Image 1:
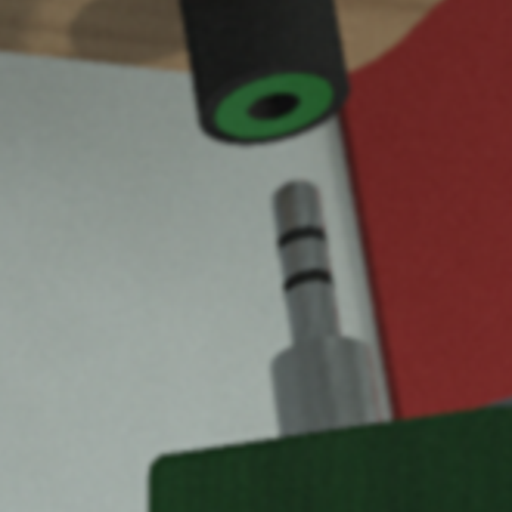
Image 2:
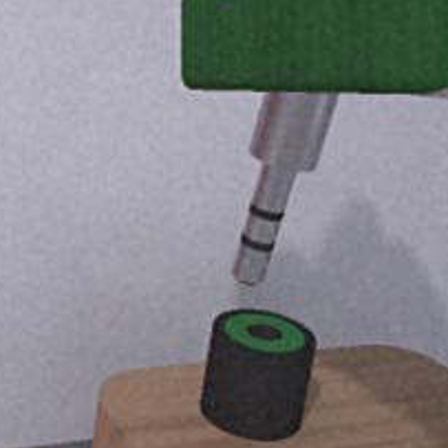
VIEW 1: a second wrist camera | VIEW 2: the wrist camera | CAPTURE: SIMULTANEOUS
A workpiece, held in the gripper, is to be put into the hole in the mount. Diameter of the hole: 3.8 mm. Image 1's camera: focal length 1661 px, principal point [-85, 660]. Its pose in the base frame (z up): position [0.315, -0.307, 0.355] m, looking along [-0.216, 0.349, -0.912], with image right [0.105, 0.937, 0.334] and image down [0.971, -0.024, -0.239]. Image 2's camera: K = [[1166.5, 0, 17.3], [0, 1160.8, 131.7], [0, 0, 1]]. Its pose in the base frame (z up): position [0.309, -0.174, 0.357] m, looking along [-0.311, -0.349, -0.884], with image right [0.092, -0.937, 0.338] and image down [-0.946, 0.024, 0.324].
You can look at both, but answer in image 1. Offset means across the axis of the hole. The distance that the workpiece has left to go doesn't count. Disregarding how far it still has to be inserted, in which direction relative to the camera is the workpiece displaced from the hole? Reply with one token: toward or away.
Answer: away
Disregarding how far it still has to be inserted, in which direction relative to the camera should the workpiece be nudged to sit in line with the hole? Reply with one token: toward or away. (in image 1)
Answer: toward
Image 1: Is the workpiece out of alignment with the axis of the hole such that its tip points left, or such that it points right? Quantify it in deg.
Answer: Right, 1°
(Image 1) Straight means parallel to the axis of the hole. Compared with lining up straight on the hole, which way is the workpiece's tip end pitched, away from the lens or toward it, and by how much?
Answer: Away from the lens, 6°
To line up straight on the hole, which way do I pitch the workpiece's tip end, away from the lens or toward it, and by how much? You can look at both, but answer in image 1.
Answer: Toward the lens, 6°
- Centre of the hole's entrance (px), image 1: [273, 106]
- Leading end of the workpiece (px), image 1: [294, 189]
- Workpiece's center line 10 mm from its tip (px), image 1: [312, 310]
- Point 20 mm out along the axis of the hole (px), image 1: [317, 364]
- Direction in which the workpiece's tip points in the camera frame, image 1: [-0.06, -0.95, 0.31]
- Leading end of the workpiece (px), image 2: [246, 279]
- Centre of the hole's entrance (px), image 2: [264, 332]
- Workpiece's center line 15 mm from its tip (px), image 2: [285, 148]
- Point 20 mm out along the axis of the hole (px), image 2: [296, 154]
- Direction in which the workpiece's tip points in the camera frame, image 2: [-0.19, 0.92, 0.35]
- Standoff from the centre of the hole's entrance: 5.4 mm
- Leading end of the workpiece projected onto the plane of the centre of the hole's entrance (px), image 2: [238, 325]
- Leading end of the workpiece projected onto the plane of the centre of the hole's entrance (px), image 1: [282, 123]
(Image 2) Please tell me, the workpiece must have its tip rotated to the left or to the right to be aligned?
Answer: To the right.
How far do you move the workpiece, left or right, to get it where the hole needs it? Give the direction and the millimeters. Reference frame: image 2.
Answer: 2.8 mm right
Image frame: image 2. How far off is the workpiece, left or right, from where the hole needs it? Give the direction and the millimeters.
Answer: 2.8 mm left
